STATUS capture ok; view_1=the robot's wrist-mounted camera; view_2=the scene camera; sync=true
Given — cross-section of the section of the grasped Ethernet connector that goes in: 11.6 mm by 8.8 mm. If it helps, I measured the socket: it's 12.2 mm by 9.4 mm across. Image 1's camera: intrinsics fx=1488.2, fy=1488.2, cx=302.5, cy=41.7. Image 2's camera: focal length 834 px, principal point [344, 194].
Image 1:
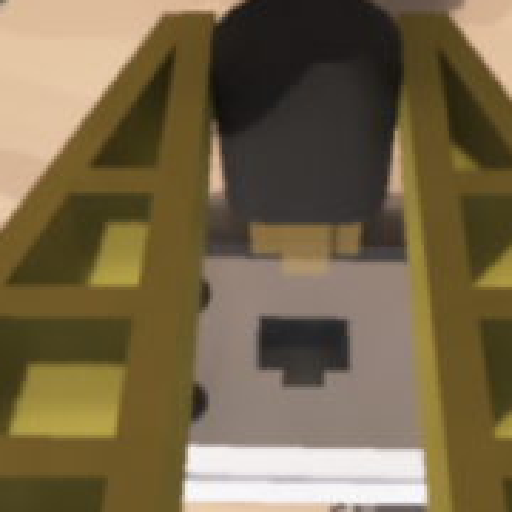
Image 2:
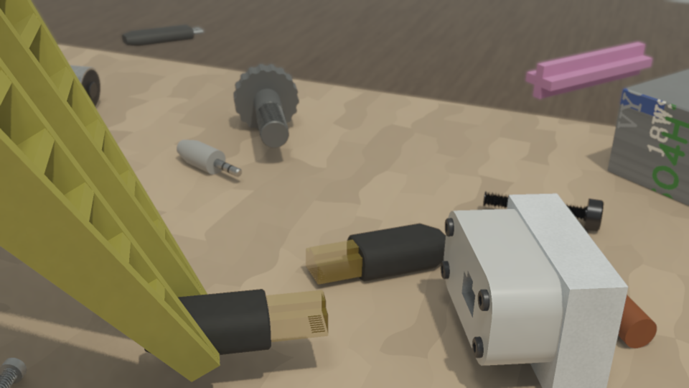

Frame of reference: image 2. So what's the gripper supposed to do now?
Swing the grasped Ethernet connector's tail end 3 deg up in the image and 2 deg away from the camera, pivoting on its tip. Move the grasped Ethernet connector 3.3 mm up in the image and 0.8 mm away from the camera. Then guide it straight in.
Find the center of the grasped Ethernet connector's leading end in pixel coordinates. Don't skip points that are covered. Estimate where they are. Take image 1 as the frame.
[305, 227]
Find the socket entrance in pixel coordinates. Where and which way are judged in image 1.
[303, 343]
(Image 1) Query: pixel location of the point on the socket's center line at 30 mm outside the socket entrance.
[321, 272]
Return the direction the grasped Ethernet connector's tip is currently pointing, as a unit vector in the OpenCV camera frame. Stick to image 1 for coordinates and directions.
[0.00, 0.47, 0.88]
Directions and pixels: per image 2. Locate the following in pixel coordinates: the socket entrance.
[468, 294]
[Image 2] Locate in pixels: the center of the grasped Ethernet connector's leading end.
[324, 312]
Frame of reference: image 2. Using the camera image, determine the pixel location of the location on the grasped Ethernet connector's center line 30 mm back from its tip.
[209, 324]
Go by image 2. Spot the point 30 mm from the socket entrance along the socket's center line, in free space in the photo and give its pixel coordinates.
[357, 298]
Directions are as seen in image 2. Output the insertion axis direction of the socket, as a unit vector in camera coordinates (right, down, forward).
[0.99, -0.03, 0.12]
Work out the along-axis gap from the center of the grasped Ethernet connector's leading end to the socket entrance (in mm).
39.0 mm
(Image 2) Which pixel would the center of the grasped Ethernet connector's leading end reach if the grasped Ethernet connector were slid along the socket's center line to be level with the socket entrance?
[469, 306]
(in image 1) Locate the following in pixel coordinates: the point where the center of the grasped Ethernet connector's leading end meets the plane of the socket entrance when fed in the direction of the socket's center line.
[285, 326]
